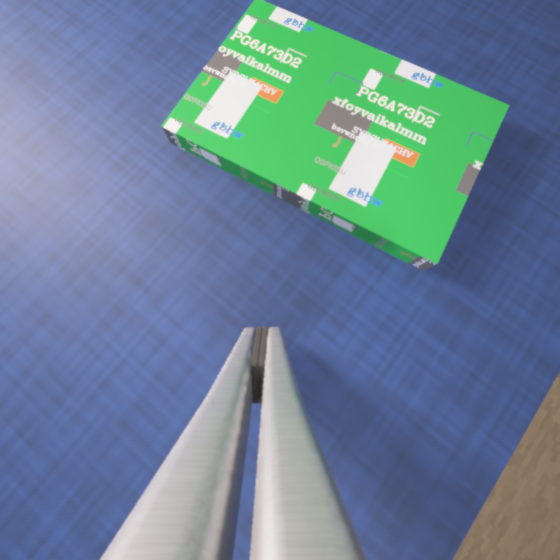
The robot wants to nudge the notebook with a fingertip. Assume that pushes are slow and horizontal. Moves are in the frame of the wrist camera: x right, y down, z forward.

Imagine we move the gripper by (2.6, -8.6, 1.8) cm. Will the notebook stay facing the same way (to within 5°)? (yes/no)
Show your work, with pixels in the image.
The push goes from (263, 342) to (316, 166).
In the image, it goes mostly up.
The center of mass is at (333, 124).
The push's line passes through the center of mass.
Pushing up, through the center of mass, slides it with almost no turn.
Answer: yes
